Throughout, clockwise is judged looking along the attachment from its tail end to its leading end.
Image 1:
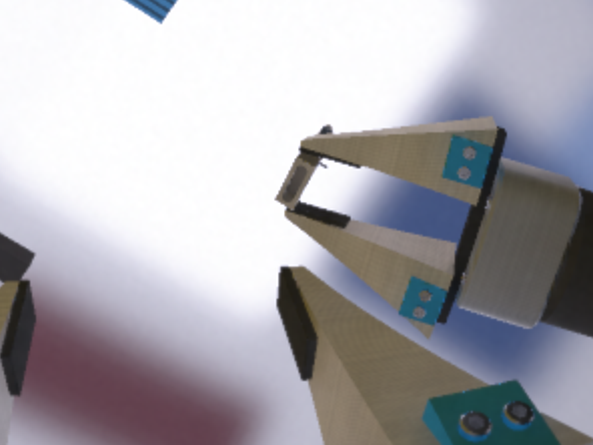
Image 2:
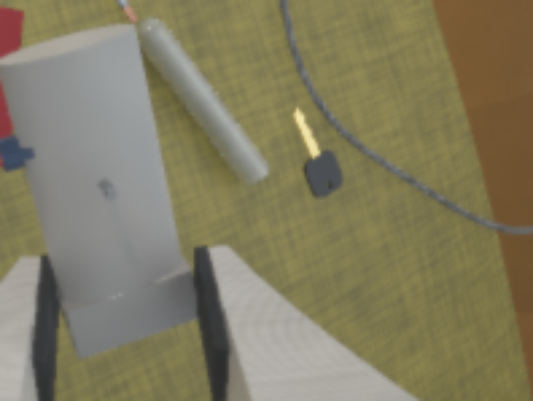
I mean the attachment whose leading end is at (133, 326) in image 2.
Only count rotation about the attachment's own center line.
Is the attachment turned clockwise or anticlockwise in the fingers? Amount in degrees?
15.0° anticlockwise
